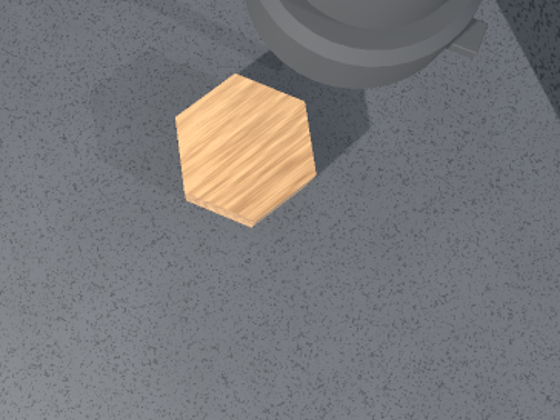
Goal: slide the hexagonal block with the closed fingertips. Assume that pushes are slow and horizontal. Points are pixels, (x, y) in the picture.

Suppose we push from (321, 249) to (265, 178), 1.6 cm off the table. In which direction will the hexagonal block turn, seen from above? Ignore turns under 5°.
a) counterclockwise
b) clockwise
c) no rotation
c
